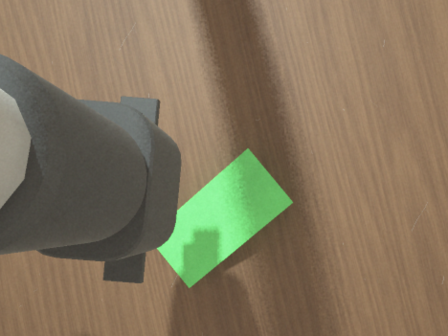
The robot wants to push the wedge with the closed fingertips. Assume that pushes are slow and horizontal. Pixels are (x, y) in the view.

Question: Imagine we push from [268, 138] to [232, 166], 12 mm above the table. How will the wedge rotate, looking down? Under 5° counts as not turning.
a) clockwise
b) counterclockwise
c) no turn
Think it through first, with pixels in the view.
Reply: In the view, it goes mostly left.
The center of mass is at [232, 208].
The push's line passes above the center of mass.
Pushing left, above the center of mass, turns it counterclockwise.
Answer: b
